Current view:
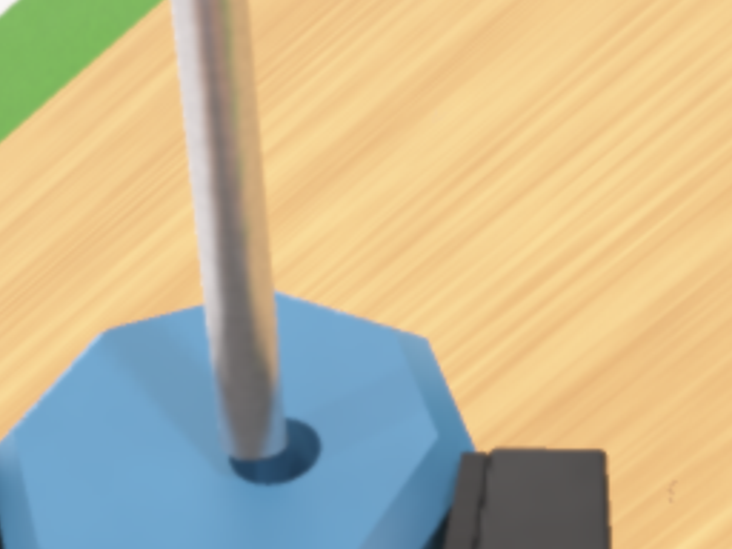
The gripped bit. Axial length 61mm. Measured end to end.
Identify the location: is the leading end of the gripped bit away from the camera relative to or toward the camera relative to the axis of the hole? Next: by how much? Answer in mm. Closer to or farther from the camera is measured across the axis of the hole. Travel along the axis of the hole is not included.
0 mm

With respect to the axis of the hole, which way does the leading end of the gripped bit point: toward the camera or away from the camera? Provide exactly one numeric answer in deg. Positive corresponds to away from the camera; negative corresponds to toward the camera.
-17

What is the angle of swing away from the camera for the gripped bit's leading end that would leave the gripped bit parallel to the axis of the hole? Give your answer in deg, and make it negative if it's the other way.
17

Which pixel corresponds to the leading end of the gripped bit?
(254, 448)

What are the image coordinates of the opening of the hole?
(275, 451)

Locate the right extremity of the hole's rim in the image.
(320, 439)

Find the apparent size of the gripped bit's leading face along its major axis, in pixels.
67 px

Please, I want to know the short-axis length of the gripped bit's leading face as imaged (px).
31 px

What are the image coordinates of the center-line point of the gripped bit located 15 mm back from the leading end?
(229, 192)

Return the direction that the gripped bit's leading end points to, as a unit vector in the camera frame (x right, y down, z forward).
[-0.05, 0.84, 0.55]

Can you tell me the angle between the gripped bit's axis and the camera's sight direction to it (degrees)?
62 degrees

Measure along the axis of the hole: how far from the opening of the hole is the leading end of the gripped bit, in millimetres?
1 mm

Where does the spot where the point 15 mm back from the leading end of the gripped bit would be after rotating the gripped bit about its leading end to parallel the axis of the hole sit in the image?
(194, 242)

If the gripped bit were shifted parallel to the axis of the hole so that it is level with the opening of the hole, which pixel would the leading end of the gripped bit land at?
(257, 461)
